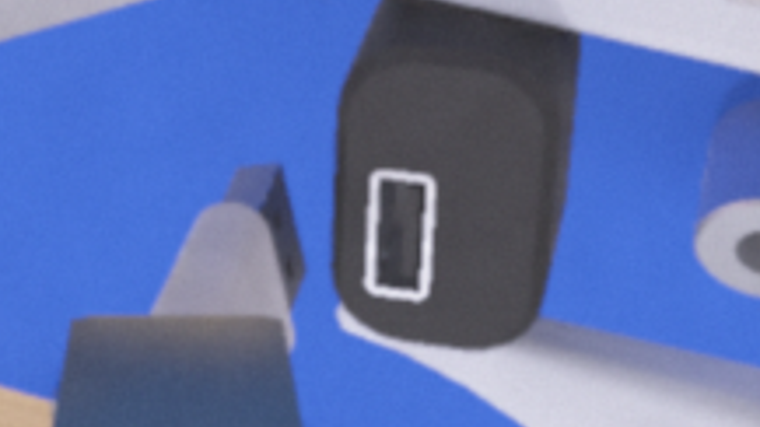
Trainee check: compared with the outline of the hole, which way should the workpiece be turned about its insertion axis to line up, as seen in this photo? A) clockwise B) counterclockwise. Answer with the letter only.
A
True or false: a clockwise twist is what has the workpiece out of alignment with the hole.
False
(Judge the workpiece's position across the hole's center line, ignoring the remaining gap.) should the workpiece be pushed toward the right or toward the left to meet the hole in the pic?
toward the right
